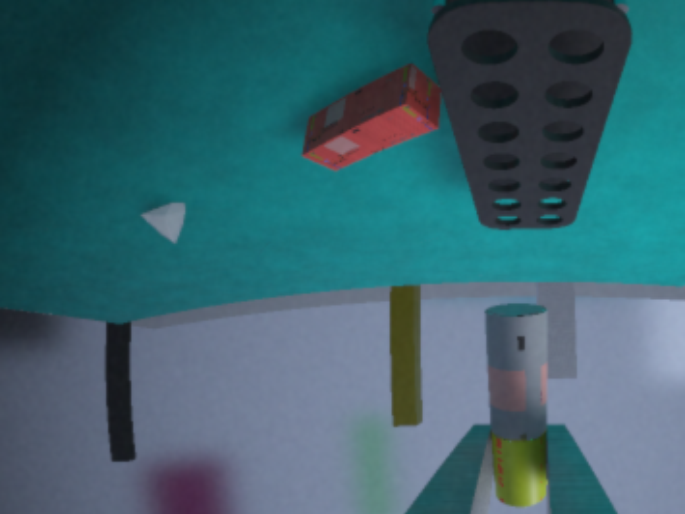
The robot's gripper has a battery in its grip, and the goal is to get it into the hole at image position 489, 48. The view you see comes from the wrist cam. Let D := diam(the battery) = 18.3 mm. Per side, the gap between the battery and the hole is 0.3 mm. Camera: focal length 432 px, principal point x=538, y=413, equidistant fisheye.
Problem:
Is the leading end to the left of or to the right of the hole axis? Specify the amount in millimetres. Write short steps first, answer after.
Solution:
Leading end at x=515, y=308, hole at x=489, y=48
Gap along the axis ≈ 91.7 mm
Pushed straight in, it lands at x=513, y=65
Its miss has a component of 24.0 px right
Scale that way ≈ 2.92 px/mm
Offset = 24.0 / 2.92 = 8.2 mm
Answer: Right, 8.2 mm

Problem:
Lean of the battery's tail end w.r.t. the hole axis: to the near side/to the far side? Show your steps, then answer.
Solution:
If it were straight, the battery would be seen about 80° from end-on
It's seen about 102° from end-on
Its tail end leans 102 - 80 = 22° to the far side, so its leading end points to the near side
Answer: Far side

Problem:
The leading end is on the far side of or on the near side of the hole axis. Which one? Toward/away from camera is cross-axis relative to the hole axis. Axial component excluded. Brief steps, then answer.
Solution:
Leading end at x=515, y=308, hole at x=489, y=48
Gap along the axis ≈ 91.7 mm
Pushed straight in, it lands at x=513, y=65
Its miss has a component of 17.3 px to the far side
Scale that way ≈ 1.79 px/mm
Offset = 17.3 / 1.79 = 9.7 mm
Answer: Far side

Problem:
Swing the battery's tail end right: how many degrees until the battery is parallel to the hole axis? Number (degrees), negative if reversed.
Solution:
-1

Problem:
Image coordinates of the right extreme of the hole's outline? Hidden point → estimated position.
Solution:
x=517, y=48

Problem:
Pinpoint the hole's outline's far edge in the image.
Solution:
x=489, y=64

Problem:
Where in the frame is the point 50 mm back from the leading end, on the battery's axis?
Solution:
x=519, y=456

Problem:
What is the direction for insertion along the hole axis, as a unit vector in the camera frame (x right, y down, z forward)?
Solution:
[-0.02, -1.00, -0.07]

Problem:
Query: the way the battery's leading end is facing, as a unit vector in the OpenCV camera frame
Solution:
[-0.01, -0.90, -0.43]
